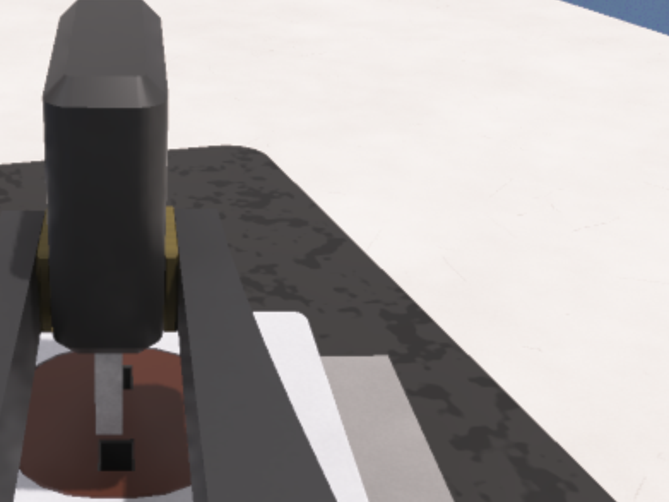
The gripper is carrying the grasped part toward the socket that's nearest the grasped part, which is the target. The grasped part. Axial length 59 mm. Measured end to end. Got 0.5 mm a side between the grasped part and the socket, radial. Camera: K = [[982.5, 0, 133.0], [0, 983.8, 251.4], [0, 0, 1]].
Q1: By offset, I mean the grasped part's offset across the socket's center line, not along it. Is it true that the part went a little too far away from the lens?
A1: Yes
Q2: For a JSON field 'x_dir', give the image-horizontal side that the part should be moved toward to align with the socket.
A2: right
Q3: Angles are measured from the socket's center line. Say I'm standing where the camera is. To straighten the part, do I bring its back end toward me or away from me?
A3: Away
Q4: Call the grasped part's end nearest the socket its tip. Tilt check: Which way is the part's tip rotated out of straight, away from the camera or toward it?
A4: The tip is rotated 2.9° away from the camera.
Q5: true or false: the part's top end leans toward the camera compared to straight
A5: true
